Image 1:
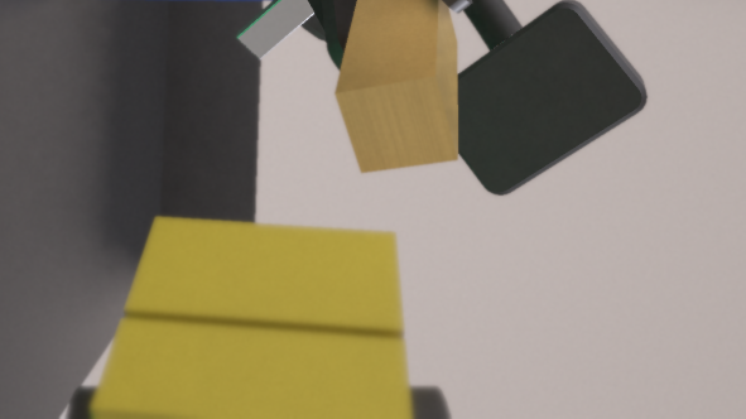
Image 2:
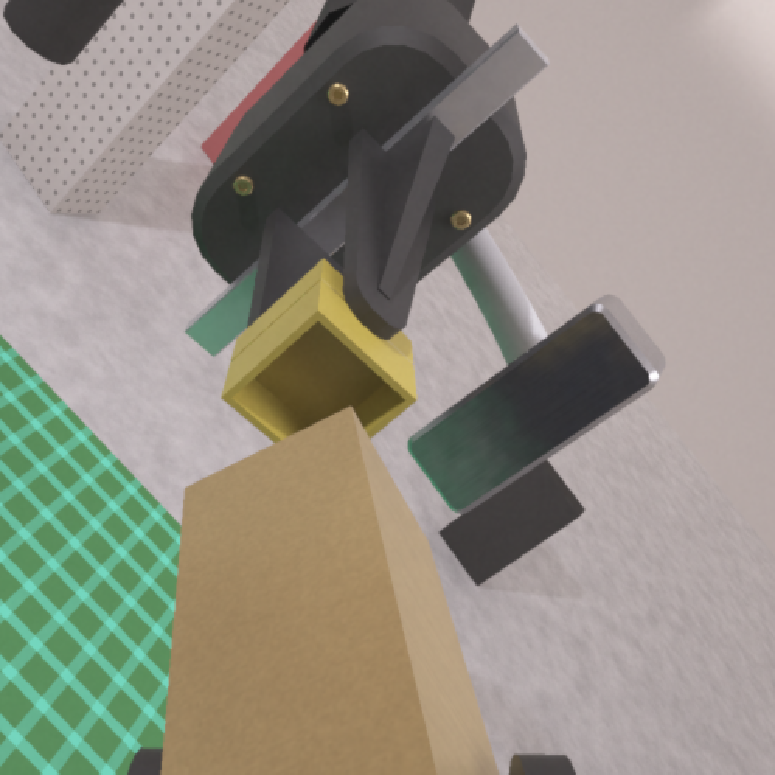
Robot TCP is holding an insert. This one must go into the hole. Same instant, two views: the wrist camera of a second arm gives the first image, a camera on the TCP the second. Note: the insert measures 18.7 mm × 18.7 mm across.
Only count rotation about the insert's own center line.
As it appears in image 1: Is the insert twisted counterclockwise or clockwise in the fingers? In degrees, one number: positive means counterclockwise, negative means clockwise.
-27
